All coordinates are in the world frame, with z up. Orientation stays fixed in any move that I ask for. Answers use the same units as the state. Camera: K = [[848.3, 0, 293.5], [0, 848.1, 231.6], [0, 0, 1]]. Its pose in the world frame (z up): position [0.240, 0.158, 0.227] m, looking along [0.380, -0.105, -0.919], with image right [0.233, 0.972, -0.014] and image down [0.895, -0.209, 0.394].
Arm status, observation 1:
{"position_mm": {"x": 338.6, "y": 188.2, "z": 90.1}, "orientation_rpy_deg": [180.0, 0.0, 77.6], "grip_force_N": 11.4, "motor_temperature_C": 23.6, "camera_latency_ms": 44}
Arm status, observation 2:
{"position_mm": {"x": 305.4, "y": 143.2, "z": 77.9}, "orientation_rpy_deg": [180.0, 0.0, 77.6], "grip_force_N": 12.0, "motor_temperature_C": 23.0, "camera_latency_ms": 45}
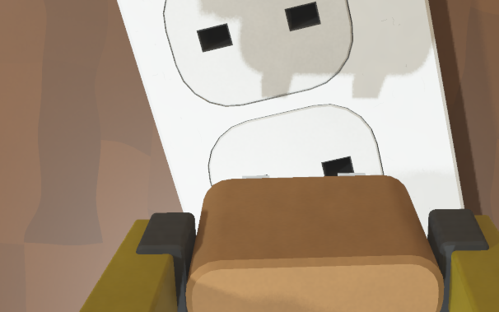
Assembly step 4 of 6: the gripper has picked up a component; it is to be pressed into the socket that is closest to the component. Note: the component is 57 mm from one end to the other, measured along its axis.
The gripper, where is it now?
{"x": 305.4, "y": 143.2, "z": 77.9}
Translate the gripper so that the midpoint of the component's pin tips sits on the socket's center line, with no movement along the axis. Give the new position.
{"x": 312.1, "y": 139.7, "z": 77.9}
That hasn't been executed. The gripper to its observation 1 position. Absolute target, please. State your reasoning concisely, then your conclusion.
Now at {"x": 305.4, "y": 143.2, "z": 77.9}
Move by {"x": 33.2, "y": 45.0, "z": 12.2}
x: 305.4 + 33.2 = 338.6
y: 143.2 + 45.0 = 188.2
z: 77.9 + 12.2 = 90.1
Final answer: {"x": 338.6, "y": 188.2, "z": 90.1}
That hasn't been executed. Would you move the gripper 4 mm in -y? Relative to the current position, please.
{"x": 0.0, "y": -4.0, "z": 0.0}
